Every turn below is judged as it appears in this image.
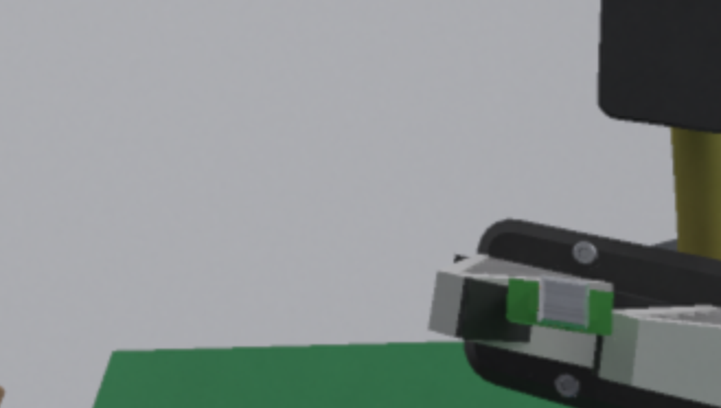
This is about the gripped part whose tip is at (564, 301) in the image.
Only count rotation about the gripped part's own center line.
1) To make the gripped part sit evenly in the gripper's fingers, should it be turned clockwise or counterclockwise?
Clockwise
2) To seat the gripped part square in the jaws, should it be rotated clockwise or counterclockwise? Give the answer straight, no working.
Clockwise
